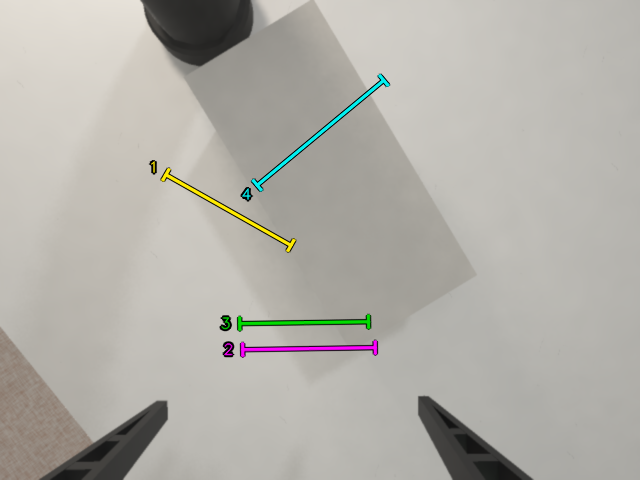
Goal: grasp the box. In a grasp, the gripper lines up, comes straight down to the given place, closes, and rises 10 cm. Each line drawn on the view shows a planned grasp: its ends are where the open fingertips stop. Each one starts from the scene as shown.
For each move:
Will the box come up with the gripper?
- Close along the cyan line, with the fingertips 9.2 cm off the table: No
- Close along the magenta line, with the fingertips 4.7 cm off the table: No
